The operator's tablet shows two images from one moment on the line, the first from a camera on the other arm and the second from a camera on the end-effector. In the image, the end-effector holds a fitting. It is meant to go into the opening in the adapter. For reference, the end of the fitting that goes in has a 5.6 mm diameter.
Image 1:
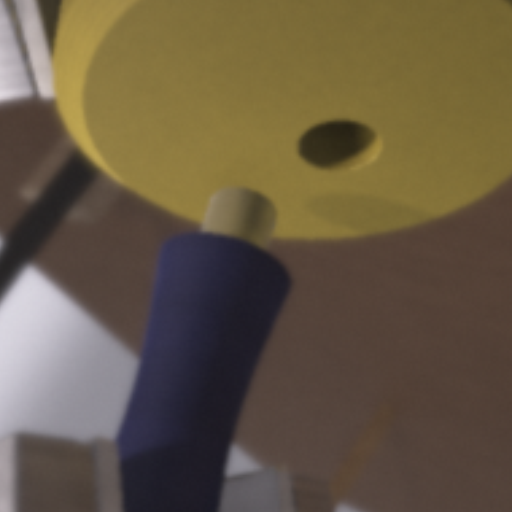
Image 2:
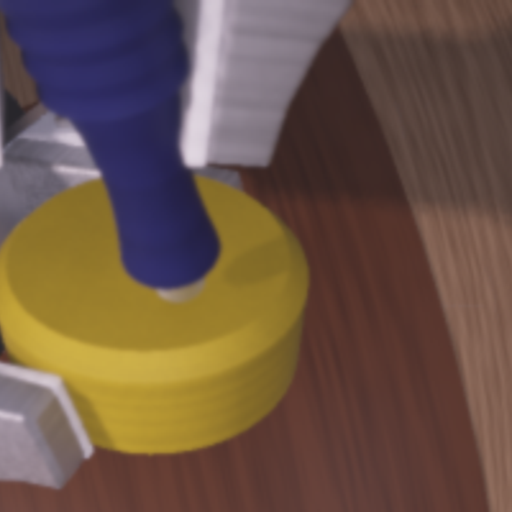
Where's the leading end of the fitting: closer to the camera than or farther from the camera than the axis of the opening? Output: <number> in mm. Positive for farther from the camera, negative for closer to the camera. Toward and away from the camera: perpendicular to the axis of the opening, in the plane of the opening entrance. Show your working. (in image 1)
Image 1: tip at (245, 206), opening at (339, 146)
Image 2: tip at (180, 282), opening at (177, 249)
Let g be the gap along the axis, d the offset away from image 1's camera, and s the offset to the right in image 1
s ≈ -7.8 mm
In image 1 it looks 4.4 mm out along the axis: 0.78 g + 0.62 d + 0.05 s = 4.4
In image 2 it looks -3.8 mm out along the axis: 0.76 g - 0.31 d + 0.57 s = -3.8
Solving: g = 2.6 mm, d = 4.4 mm
Answer: 4.4

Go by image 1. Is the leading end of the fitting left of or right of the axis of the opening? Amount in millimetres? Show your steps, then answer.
Tip at (245, 206), opening at (339, 146)
Gap along the axis ≈ 2.6 mm
Pushed straight in, it lands at (244, 181)
Its miss has a component of 96.7 px left
Scale that way ≈ 12.44 px/mm
Offset = 96.7 / 12.44 = 7.8 mm
Answer: left, 7.8 mm

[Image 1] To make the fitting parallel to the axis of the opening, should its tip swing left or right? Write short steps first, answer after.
Tip at (245, 206)
20 mm back along its center line: (178, 426)
If it were straight, that would be at (247, 434)
The difference has a component of 68.4 px left
At about 13.64 px/mm, that's 68.4 / 13.64 = 5.0 mm
Its rear end leans asin(5.0 / 20) = 14° that way, so its tip points right
Answer: left
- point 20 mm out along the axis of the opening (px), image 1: (356, 376)
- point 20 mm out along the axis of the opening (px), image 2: (169, 111)
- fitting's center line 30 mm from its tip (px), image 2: (118, 85)
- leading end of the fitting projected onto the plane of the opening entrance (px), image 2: (180, 298)

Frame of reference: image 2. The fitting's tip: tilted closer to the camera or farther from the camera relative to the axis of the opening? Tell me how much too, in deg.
farther, 12°
